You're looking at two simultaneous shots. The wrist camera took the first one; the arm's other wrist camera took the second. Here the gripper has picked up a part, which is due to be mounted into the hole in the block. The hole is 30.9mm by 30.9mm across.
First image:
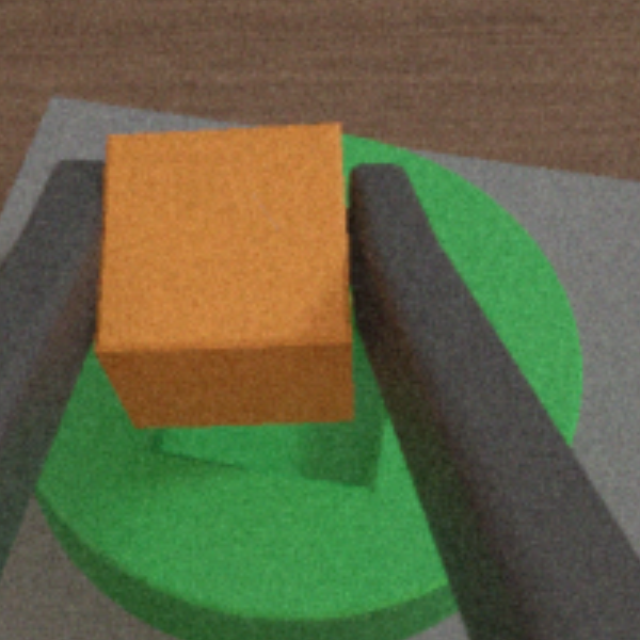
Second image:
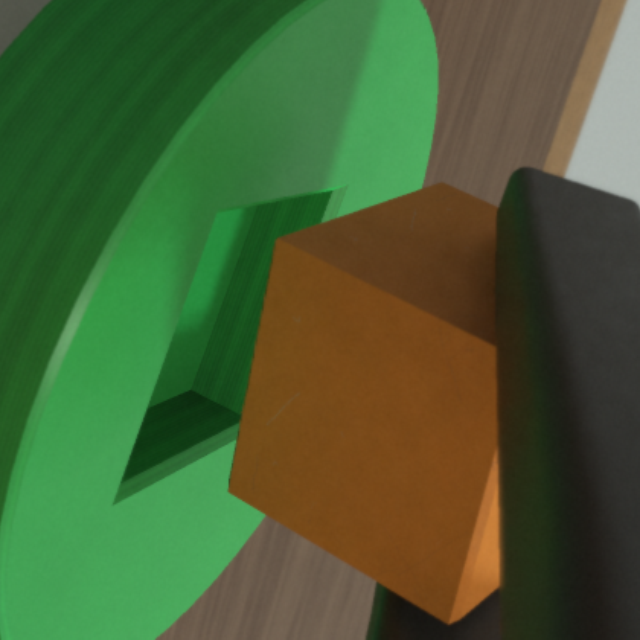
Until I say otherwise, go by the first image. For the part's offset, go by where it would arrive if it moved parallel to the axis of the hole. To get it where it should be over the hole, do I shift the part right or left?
right
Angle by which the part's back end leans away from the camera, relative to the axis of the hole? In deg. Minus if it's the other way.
-11
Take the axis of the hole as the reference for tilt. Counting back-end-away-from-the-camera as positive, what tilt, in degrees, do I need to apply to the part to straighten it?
11 degrees
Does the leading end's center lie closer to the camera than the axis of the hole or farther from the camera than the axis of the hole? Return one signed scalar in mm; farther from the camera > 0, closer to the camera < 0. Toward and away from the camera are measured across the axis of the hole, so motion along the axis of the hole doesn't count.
1.4
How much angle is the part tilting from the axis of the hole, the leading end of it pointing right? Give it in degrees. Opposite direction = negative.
5
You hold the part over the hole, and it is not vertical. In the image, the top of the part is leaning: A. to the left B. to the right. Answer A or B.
A
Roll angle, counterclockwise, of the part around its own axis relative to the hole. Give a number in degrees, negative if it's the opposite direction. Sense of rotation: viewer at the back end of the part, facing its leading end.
12
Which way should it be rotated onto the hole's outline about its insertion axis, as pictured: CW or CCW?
CW
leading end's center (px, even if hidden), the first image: (243, 327)
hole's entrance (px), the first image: (278, 373)
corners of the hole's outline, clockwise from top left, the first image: (198, 272), (396, 304), (367, 483), (149, 445)
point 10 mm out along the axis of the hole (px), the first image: (279, 336)
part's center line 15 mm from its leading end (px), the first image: (233, 282)
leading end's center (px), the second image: (334, 327)
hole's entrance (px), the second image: (239, 332)
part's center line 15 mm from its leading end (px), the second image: (447, 385)
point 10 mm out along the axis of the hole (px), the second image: (317, 371)
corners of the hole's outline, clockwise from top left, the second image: (219, 219), (341, 194), (255, 422), (121, 493)
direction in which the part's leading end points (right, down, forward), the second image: [-0.84, -0.38, 0.40]
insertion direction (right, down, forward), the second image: [-0.89, -0.41, 0.21]
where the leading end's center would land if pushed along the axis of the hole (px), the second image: (257, 289)
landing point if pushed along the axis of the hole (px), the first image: (243, 364)
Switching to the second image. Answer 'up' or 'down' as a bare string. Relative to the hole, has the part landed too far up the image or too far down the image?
up
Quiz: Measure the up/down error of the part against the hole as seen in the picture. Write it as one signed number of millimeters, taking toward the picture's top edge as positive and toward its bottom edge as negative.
+5.1 mm
